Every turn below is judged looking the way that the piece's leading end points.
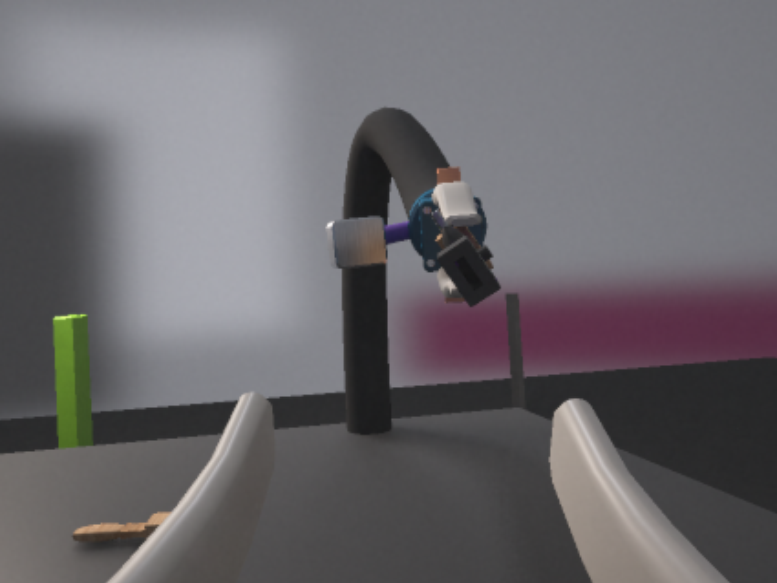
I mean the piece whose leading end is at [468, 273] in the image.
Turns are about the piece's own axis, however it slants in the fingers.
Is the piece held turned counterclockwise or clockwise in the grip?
clockwise

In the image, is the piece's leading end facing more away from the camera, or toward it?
toward
